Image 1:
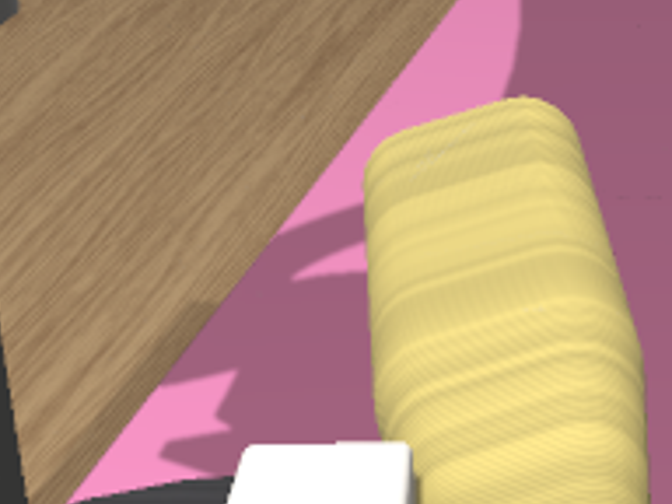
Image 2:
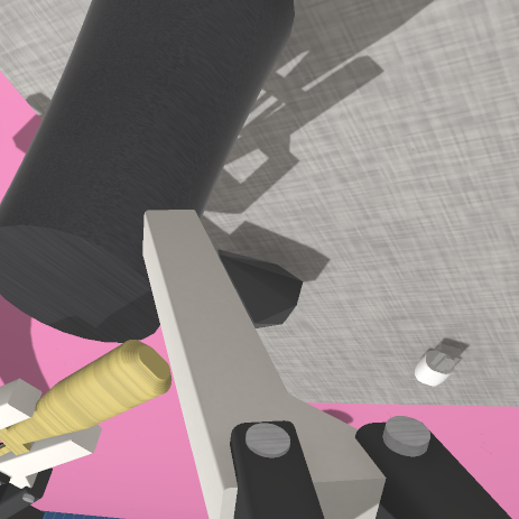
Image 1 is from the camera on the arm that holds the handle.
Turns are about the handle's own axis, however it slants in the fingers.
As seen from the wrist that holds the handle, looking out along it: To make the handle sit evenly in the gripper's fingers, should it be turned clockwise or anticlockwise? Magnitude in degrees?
clockwise, 16 degrees
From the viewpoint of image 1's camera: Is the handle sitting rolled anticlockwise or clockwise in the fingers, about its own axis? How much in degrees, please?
anticlockwise, 16 degrees
